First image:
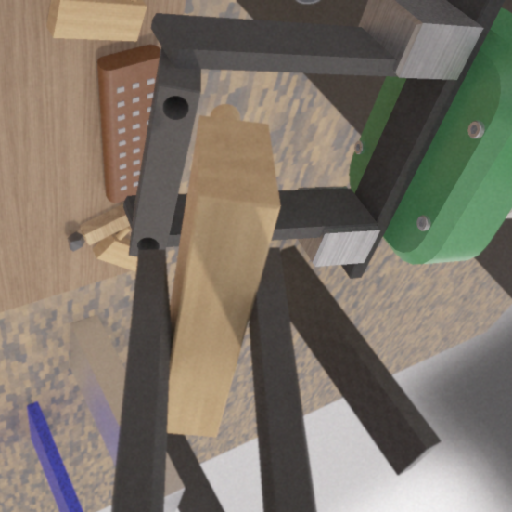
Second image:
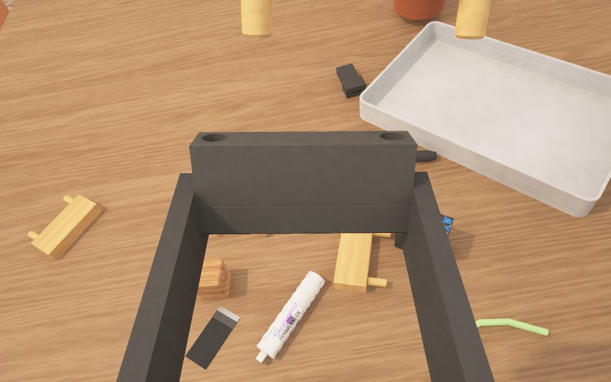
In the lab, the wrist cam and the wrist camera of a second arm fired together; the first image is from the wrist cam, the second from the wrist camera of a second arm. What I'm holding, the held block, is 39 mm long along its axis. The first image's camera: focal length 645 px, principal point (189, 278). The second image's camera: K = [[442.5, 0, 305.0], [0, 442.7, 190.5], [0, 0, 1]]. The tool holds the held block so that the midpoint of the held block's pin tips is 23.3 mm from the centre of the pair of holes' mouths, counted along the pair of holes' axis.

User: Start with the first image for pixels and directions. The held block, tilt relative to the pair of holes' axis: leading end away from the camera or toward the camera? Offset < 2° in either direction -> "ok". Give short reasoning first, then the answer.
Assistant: Leading end at (208, 205)
30 mm back along its center line: (208, 302)
If it were straight, that would be at (210, 304)
The difference has a component of 2.2 px toward the camera
At about 3.9 px/mm, that's 2.2 / 3.9 = 0.6 mm
Its rear end leans asin(0.6 / 30) = 1° that way, so its leading end points away from the camera
=> ok
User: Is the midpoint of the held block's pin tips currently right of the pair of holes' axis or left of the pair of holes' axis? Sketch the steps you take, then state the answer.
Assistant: Leading end at (208, 205), pair of holes at (160, 183)
Gap along the axis ≈ 23.3 mm
Pushed straight in, it lands at (207, 147)
Its miss has a component of 45.4 px right
Scale that way ≈ 4.04 px/mm
Offset = 45.4 / 4.04 = 11.2 mm
=> Right
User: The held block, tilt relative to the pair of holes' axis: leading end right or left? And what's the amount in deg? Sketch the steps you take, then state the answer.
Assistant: Leading end at (208, 205)
30 mm back along its center line: (208, 302)
If it were straight, that would be at (210, 304)
The difference has a component of 1.6 px left
At about 5.51 px/mm, that's 1.6 / 5.51 = 0.3 mm
Its rear end leans asin(0.3 / 30) = 1° that way, so its leading end points right
=> Right, 1°
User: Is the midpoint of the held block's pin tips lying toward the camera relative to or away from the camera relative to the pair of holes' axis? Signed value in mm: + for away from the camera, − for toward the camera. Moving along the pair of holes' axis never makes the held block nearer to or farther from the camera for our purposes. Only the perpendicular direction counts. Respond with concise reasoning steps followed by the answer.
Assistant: The first image: leading end at (208, 205), pair of holes at (160, 183)
The second image: leading end at (365, 37), pair of holes at (303, 137)
Let g be the gap along the axis, d the offset away from the first image's camera, and s the offset to the right in the first image
s ≈ 11.2 mm
In the first image it looks 3.9 mm out along the axis: 0.57 g + 0.82 d - 0.05 s = 3.9
In the second image it looks 19.5 mm out along the axis: 0.95 g - 0.05 d - 0.29 s = 19.5
Solving: g = 23.4 mm, d = -10.8 mm
=> -10.8
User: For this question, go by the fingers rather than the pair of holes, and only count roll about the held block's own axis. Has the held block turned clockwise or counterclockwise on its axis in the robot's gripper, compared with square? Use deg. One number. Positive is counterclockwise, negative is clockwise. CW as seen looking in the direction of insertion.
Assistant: -9
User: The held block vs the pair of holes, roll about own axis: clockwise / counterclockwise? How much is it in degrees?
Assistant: Counterclockwise, 4°
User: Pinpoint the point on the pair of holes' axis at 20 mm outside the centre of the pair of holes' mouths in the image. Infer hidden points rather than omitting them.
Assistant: (157, 233)
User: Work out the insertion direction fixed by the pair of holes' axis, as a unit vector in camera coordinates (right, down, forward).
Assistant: [0.01, -0.68, 0.73]
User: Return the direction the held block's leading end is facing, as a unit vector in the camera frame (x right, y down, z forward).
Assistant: [0.02, -0.67, 0.74]
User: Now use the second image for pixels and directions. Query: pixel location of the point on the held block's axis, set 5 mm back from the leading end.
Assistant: (366, 10)
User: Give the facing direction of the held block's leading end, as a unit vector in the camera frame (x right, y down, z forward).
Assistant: [-0.01, 0.92, 0.40]
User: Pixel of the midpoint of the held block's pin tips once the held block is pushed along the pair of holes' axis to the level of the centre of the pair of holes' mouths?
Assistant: (359, 149)
